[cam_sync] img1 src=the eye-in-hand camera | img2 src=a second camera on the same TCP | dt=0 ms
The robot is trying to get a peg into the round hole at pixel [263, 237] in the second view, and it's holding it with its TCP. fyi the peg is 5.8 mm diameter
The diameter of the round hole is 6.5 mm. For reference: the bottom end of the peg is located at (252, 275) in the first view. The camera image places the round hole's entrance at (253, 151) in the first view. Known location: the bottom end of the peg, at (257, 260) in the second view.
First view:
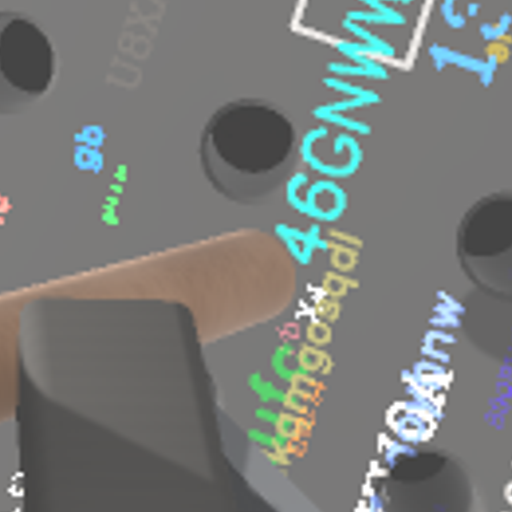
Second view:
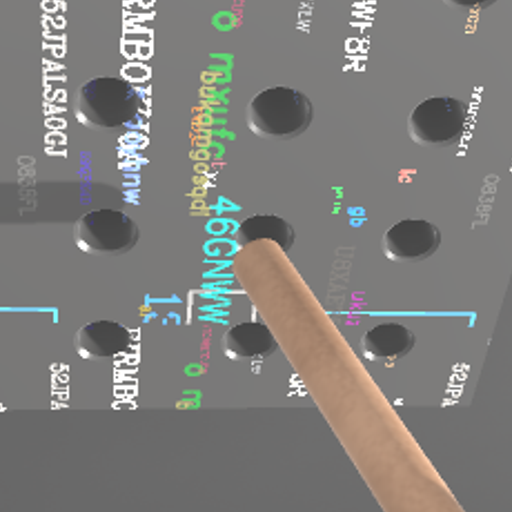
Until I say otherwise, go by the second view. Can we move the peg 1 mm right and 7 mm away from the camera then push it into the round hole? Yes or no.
No. Tilt the peg's back end 19° left and 3° away from the camera, pivoting on its tip. Then make that move, and slide it straight in.
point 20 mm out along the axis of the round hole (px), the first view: (255, 178)
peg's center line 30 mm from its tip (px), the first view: (63, 336)
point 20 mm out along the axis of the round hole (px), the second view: (275, 359)
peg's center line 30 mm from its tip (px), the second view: (381, 447)
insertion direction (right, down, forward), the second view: [-0.16, -0.64, 0.75]
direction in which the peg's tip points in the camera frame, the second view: [-0.48, -0.54, 0.69]
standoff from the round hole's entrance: 11 mm
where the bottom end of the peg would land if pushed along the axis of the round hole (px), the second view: (251, 194)
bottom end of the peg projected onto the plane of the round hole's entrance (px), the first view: (251, 252)
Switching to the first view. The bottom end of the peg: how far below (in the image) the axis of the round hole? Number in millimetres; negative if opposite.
7
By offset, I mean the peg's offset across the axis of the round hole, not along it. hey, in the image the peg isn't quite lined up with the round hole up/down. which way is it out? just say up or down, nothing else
down
